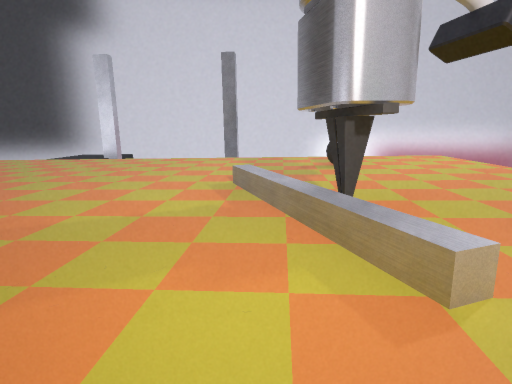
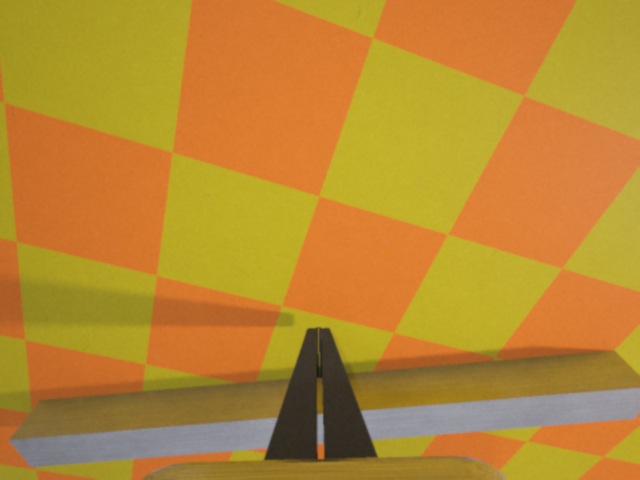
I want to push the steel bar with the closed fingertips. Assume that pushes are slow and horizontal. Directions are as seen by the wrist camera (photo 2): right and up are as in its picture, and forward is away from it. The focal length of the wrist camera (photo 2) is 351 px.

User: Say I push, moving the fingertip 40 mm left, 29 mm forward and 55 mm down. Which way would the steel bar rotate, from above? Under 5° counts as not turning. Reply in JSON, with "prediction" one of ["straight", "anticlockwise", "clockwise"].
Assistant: {"prediction": "anticlockwise"}

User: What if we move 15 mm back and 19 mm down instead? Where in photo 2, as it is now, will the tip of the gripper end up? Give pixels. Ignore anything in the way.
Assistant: [318, 400]

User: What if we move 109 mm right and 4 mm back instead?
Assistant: [606, 336]
